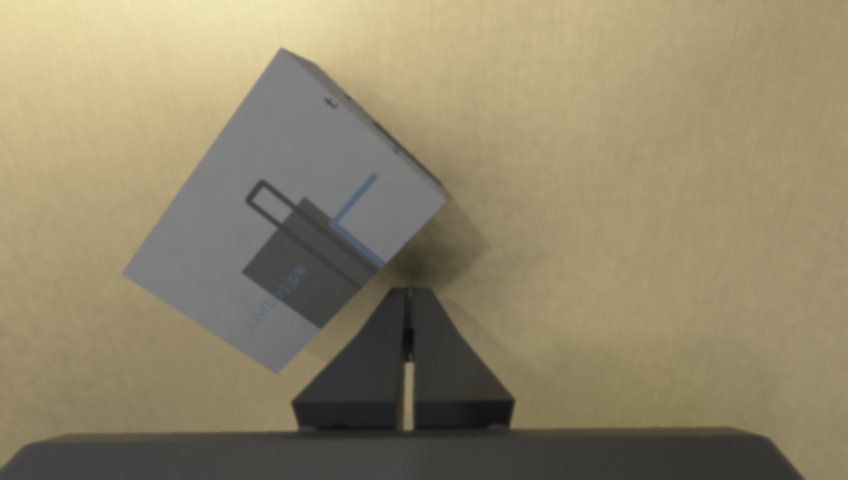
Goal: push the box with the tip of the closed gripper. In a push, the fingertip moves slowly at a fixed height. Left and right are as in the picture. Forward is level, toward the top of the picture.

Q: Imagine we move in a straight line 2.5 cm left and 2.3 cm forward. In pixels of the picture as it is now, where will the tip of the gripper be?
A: (333, 244)

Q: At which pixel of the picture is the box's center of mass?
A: (295, 223)

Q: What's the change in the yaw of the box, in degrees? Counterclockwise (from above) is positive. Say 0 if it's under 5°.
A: 0
